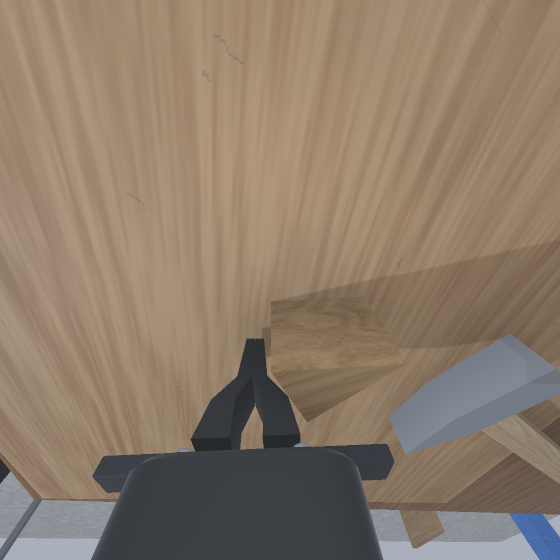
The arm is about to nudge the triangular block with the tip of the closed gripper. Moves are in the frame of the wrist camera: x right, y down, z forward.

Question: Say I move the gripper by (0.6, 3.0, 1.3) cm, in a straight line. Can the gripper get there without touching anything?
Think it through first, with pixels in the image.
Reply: Path of the gripper's tip: (256, 353) to (268, 397)
Height above the table: 0.6 cm to 1.0 cm
Nothing is in the way.
Answer: Yes.

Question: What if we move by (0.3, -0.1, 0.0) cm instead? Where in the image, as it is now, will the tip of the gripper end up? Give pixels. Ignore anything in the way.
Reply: (262, 350)
